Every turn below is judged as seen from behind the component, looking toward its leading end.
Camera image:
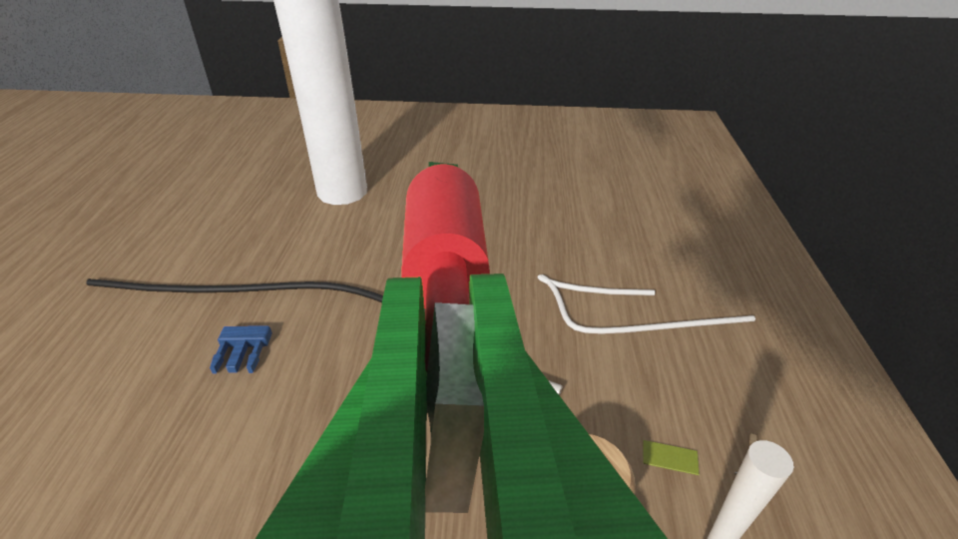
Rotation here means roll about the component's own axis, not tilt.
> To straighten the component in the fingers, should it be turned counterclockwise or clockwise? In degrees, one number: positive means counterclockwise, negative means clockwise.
+8

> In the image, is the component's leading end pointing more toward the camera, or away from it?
away
